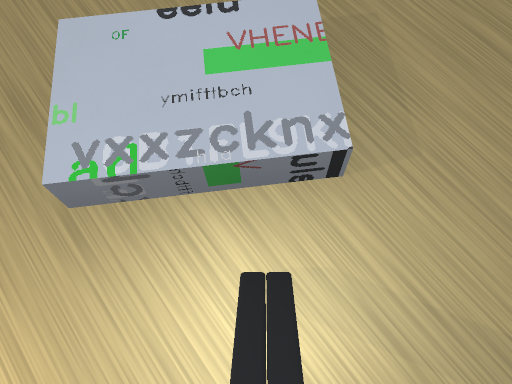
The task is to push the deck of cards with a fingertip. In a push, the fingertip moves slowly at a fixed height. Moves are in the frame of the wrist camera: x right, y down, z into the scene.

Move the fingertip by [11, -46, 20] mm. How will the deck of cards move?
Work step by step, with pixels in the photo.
The push goes from [265, 285] to [296, 134].
In the photo, it goes mostly up.
The center of mass is at [197, 95]. Projected to the push's height, it's at [198, 101].
The push's line passes right of the center of mass.
Pushing up, right of the center of mass, turns it counterclockwise.
Answer: It slides, and turns counterclockwise by about 15° (seen from above).
